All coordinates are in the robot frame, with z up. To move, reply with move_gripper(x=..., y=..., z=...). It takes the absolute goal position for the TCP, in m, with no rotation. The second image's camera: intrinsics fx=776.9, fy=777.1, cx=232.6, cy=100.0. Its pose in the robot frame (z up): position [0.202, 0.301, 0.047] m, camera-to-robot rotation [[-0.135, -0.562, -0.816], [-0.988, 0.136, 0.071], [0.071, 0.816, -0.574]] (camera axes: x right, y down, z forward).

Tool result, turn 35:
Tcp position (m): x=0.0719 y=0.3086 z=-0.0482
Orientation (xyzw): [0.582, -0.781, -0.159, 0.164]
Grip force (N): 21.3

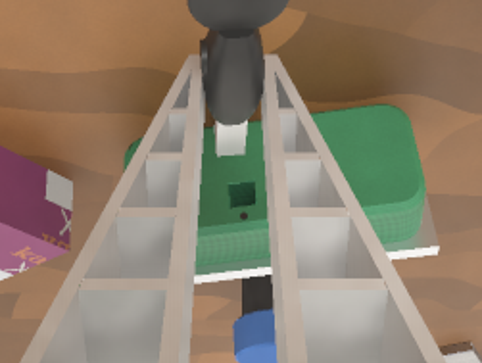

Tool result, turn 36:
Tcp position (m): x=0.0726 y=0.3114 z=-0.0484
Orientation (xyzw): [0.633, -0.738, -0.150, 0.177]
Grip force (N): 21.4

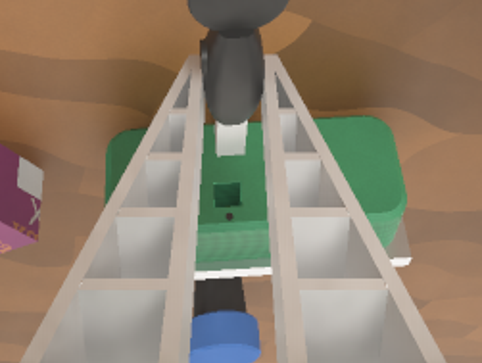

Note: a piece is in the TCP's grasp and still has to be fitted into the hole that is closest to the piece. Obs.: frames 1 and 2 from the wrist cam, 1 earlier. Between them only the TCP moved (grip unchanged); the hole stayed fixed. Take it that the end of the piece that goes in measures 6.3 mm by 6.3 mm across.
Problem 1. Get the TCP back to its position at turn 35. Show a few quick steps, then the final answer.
Now at x=0.0726 y=0.3114 z=-0.0484
Move by x=-0.0007 y=-0.0028 z=0.0002
x: 0.0726 - 0.0007 = 0.0719
y: 0.3114 - 0.0028 = 0.3086
z: -0.0484 + 0.0002 = -0.0482
=> move_gripper(x=0.0719, y=0.3086, z=-0.0482)
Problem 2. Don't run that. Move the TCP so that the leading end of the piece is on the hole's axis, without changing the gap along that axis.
move_gripper(x=0.0727, y=0.3118, z=-0.0500)
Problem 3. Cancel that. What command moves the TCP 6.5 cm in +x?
move_gripper(x=0.1376, y=0.3114, z=-0.0484)
